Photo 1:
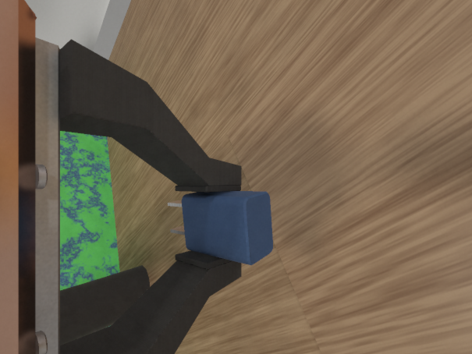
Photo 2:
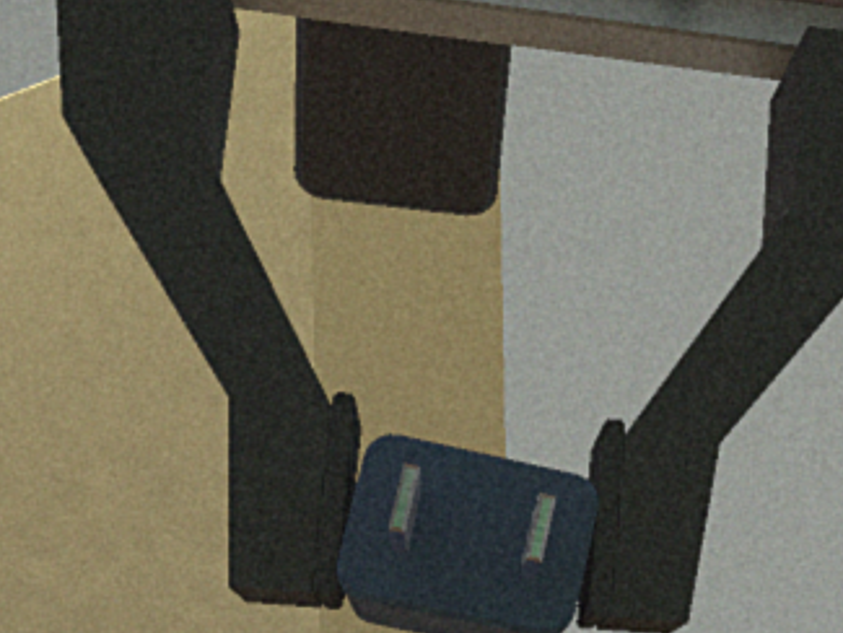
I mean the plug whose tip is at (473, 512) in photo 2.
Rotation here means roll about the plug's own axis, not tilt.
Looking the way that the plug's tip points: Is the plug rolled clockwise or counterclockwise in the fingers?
counterclockwise
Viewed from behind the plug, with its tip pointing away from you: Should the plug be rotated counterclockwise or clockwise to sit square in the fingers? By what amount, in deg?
clockwise, 7.4°
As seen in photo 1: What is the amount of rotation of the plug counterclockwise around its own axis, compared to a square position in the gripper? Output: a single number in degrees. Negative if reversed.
7.4
